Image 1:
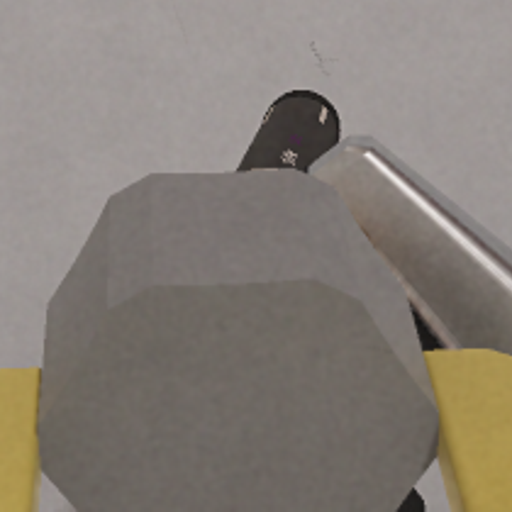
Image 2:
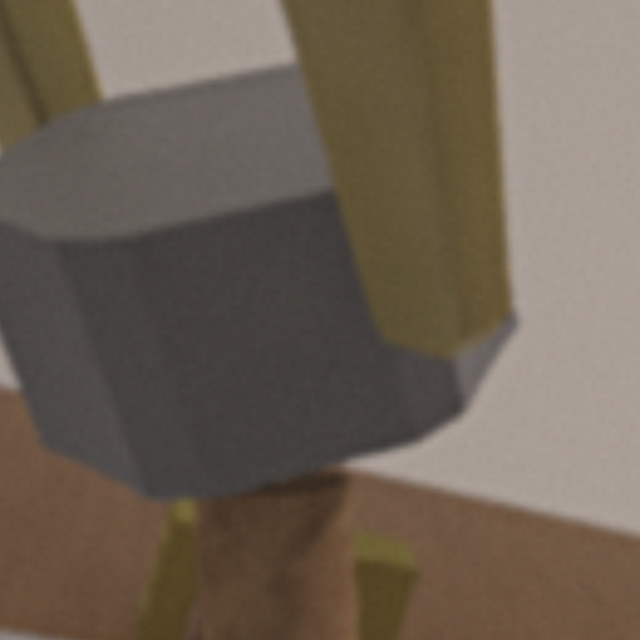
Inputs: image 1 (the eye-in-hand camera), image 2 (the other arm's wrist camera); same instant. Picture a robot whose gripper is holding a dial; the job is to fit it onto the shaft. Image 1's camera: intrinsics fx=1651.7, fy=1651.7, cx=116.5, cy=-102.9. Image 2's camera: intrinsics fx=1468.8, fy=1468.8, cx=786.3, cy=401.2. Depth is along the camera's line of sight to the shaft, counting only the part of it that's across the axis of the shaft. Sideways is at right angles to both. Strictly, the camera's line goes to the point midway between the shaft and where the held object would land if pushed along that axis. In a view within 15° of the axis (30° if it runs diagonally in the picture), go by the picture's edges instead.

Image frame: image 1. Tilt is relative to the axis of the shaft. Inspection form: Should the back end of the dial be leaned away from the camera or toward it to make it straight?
The back end should be leaned 15° toward the camera.
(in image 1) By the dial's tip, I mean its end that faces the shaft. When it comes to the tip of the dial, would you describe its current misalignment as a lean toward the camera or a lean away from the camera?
Toward
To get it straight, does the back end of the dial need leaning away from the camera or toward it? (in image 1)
Toward the camera
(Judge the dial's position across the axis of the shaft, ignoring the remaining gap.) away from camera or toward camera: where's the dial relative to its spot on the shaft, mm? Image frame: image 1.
toward camera, 1 mm
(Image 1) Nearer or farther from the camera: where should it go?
farther
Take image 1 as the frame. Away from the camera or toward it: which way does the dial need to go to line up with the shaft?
away
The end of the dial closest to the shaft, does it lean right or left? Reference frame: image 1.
It leans left.
